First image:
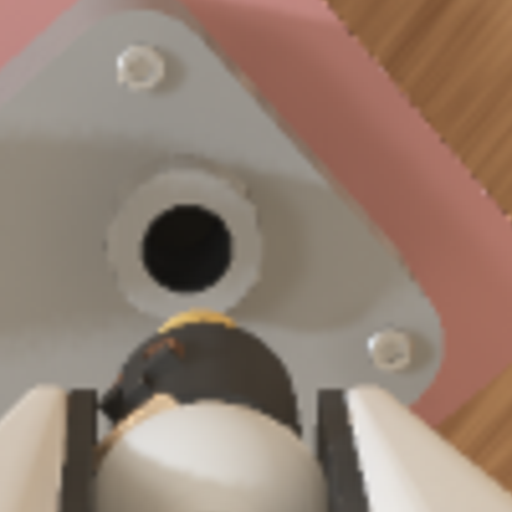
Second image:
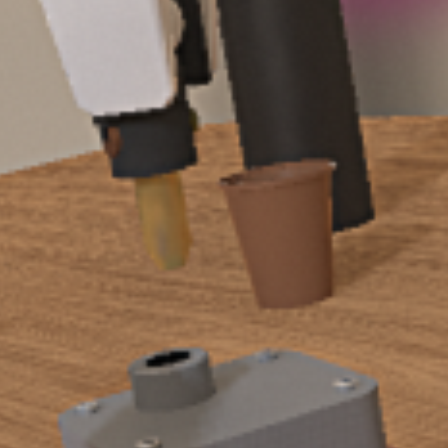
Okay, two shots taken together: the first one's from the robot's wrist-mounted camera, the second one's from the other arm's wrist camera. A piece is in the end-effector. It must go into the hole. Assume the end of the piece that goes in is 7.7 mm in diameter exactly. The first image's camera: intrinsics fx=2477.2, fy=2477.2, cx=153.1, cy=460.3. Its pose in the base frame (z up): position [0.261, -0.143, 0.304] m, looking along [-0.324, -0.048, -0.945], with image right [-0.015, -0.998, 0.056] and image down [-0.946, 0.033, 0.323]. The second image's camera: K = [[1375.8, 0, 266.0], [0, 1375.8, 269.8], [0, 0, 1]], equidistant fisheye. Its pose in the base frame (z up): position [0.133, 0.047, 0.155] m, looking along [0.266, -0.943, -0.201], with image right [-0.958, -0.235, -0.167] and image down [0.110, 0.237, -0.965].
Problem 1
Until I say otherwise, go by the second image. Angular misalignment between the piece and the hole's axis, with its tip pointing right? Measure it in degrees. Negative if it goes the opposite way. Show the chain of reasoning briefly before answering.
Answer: Tip at [172, 265]
20 mm back along its center line: [151, 144]
If it were straight, that would be at [150, 143]
The difference has a component of 0.7 px right
At about 6.35 px/mm, that's 0.7 / 6.35 = 0.1 mm
Its rear end leans asin(0.1 / 20) = 0° that way
So: 0
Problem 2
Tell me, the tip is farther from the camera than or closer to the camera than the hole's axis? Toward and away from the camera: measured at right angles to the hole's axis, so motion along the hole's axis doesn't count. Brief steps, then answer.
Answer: The second image: tip at [172, 265], hole at [167, 358]
The first image: tip at [199, 343], hole at [187, 249]
Let g be the gap along the axis, d the offset away from the second image's camera, and s the offset to the right in the second image
s ≈ 3.6 mm
In the second image it looks 14.5 mm out along the axis: 0.97 g + 0.25 d = 14.5
In the first image it looks -1.1 mm across the axis (right is positive): 1.0 d + 0.09 s = -1.1
Solving: g = 15.3 mm, d = -1.4 mm
So: Closer
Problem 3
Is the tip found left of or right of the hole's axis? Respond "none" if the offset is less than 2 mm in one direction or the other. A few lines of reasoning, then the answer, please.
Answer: Tip at [172, 265], hole at [167, 358]
Gap along the axis ≈ 15.3 mm
Pushed straight in, it lands at [189, 357]
Its miss has a component of 22.2 px right
Scale that way ≈ 6.13 px/mm
Offset = 22.2 / 6.13 = 3.6 mm
So: Right
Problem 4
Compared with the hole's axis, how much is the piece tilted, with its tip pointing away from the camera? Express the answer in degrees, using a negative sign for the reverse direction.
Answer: 4
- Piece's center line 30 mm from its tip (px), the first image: [207, 476]
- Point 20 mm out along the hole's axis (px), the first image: [205, 311]
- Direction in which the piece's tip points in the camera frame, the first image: [0.00, -0.35, 0.94]
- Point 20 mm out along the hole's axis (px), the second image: [145, 240]
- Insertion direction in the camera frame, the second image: [0.17, 0.97, 0.20]
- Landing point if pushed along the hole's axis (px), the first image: [186, 293]
